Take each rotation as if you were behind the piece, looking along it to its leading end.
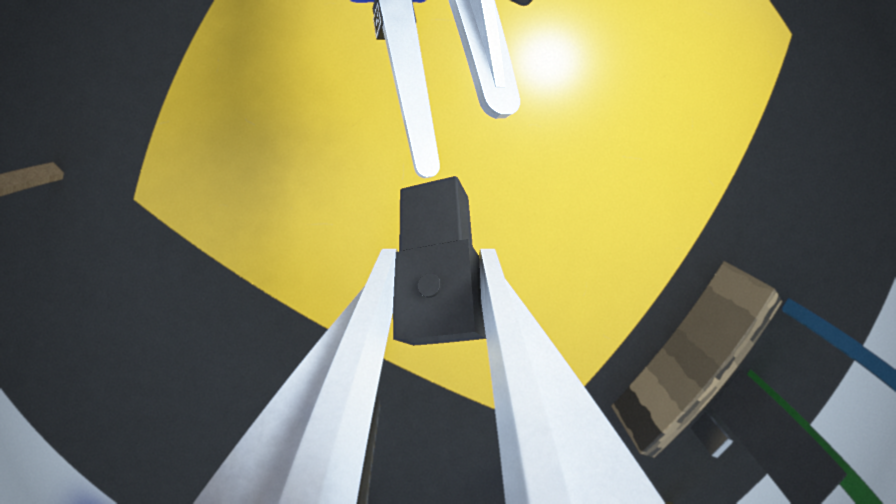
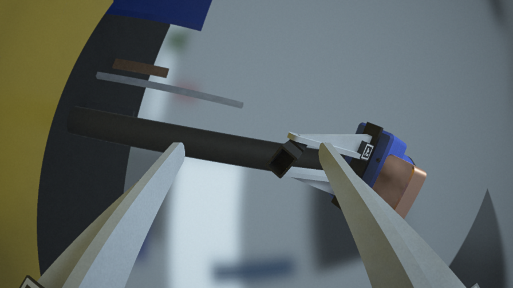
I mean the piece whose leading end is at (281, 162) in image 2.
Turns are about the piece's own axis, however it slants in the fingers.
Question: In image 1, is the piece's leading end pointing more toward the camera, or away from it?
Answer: Away
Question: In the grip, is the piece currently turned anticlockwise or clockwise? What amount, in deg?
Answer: 18° anticlockwise
